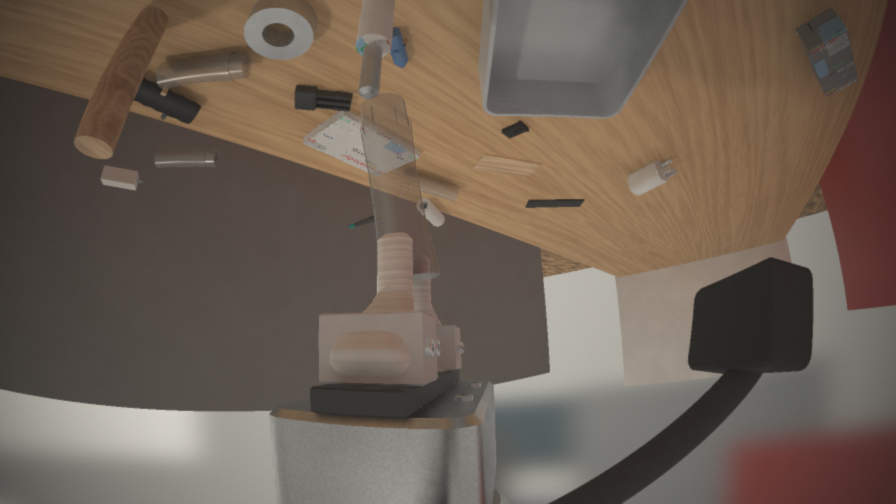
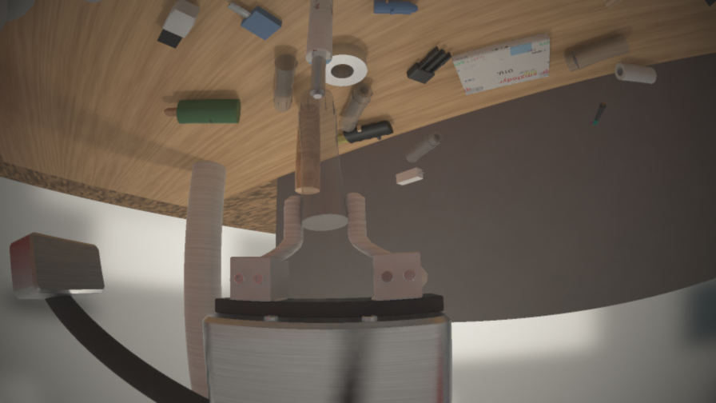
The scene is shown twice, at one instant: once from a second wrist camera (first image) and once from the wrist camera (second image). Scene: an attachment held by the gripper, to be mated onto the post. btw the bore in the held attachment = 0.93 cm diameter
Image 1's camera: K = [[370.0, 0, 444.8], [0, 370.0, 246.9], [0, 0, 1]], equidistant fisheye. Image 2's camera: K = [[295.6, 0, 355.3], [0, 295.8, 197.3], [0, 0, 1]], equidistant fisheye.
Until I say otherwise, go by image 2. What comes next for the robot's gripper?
Tilt the attachment's back end 3° to the left and 9° away from the viewer, pivoting on its leading end. Move the attachment 6.2 mm away from the viewer. Then slide it straight on.
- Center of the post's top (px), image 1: [368, 96]
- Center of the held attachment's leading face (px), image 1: [382, 106]
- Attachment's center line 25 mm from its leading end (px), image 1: [391, 161]
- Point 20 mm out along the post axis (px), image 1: [365, 137]
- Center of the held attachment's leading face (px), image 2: [316, 98]
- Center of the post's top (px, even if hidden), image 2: [317, 96]
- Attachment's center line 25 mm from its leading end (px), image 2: [318, 136]
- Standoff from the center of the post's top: 5.9 mm
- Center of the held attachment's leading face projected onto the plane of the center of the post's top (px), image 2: [317, 89]
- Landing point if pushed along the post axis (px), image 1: [383, 94]
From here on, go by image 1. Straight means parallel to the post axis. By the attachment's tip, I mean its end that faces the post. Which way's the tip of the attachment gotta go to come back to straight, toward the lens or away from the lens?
Away
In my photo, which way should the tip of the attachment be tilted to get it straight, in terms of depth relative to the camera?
Away from the camera
